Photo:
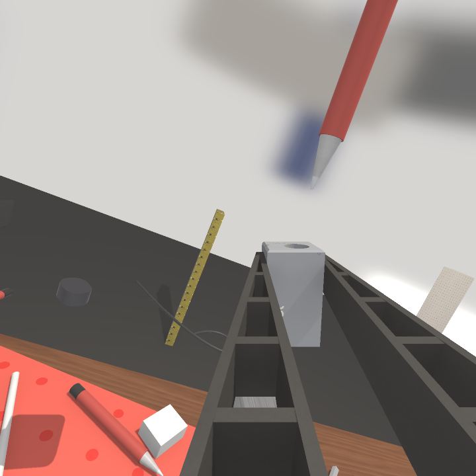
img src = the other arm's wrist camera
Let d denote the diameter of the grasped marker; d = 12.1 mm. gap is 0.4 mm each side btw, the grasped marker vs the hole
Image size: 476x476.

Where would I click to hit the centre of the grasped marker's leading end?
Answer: (311,189)
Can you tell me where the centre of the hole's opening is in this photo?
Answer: (296,246)
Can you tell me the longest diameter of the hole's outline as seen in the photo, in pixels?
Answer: 25
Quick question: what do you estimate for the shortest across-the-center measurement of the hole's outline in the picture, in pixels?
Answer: 4
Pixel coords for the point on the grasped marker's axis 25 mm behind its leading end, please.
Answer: (330,139)
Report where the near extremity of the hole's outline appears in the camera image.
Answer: (296,248)
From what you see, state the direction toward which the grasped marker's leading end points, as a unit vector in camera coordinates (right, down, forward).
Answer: [-0.29, 0.93, 0.24]
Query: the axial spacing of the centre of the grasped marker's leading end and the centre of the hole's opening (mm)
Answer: 28.9
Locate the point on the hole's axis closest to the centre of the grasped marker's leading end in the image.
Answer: (298,189)
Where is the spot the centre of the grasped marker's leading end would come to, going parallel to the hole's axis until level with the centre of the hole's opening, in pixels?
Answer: (308,245)
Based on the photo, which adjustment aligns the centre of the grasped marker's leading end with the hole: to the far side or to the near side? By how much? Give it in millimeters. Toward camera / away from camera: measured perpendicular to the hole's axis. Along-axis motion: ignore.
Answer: Unclear from this view: somewhere between 13.0 mm to the near side and 0.0 mm. A closer look or another angle would help.
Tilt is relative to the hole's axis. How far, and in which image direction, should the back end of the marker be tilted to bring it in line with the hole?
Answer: 18° to the left
